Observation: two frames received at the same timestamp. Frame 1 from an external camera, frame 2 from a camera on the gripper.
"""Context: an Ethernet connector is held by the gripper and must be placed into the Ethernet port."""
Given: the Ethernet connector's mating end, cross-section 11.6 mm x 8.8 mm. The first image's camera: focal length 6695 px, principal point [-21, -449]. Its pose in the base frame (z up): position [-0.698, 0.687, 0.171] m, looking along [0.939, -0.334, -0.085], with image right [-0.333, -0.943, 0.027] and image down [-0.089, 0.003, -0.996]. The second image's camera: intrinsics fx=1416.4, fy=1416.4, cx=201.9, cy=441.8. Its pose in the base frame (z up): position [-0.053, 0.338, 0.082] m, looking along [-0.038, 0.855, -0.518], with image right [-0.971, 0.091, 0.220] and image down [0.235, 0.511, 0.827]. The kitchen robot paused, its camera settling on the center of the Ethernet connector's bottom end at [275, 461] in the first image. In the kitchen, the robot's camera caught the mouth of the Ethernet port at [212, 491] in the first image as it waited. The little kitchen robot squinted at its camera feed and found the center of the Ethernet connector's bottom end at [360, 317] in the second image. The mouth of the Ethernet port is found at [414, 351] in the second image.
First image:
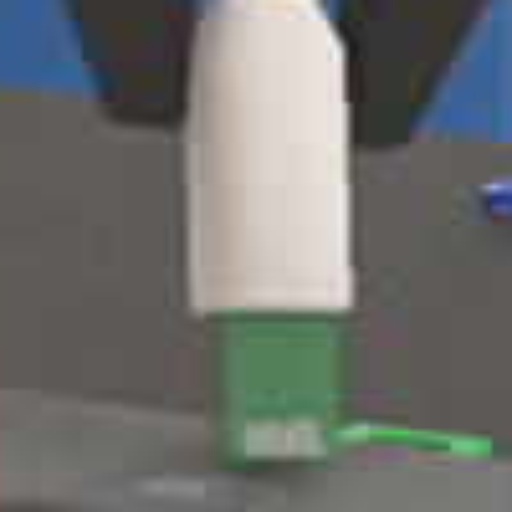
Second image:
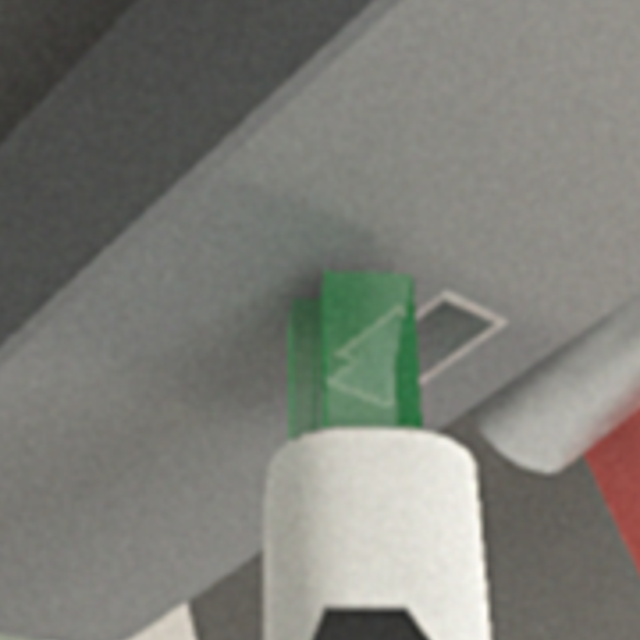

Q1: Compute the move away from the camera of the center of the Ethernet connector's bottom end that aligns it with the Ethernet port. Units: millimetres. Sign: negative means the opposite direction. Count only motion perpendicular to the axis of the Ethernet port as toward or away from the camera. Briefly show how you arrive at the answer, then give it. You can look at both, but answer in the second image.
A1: The second image: tip at [360, 317], Ethernet port at [414, 351]
The first image: tip at [275, 461], Ethernet port at [212, 491]
Let g be the gap along the axis, d the offset away from the second image's camera, and s the offset to the right in the second image
s ≈ -3.2 mm
In the second image it looks -4.0 mm out along the axis: 0.85 g + 0.53 d + 0.01 s = -4.0
In the first image it looks 6.3 mm across the axis (right is positive): -0.83 d + 0.56 s = 6.3
Solving: g = 1.4 mm, d = -9.7 mm
Answer: 9.7
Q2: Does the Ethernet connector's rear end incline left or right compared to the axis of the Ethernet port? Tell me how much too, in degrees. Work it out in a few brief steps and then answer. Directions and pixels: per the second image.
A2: Tip at [360, 317]
20 mm back along its center line: [369, 542]
If it were straight, that would be at [438, 538]
The difference has a component of 66.3 px left
At about 14.24 px/mm, that's 66.3 / 14.24 = 4.7 mm
Its rear end leans asin(4.7 / 20) = 14° that way, so its tip points right
Answer: left, 14 degrees
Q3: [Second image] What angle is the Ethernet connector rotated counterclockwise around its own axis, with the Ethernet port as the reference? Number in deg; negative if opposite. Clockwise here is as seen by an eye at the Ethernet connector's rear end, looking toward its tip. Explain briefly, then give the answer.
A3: Across its tip, its midline runs from [304, 316] to [416, 319]
Matched to the Ethernet port, that would run from [322, 292] to [396, 341]
So it's rolled about 43° counterclockwise
Answer: 43
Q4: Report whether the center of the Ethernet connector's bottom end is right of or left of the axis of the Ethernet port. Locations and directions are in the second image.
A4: left
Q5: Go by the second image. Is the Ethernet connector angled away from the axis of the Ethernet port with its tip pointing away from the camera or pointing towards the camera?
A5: away
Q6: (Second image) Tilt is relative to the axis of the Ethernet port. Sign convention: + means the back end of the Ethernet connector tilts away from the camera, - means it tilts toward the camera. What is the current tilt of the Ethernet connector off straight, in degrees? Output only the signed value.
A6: -5
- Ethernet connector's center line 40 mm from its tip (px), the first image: [263, 72]
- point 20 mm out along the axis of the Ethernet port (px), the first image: [218, 296]
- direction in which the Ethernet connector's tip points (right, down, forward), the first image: [0.02, 0.99, -0.16]
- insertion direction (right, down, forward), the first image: [-0.03, 1.00, 0.09]
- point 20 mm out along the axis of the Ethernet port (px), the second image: [492, 558]
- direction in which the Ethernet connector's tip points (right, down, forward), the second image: [0.03, -0.84, 0.54]
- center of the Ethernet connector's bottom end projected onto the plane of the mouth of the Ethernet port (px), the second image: [355, 303]
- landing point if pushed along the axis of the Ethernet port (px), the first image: [274, 475]
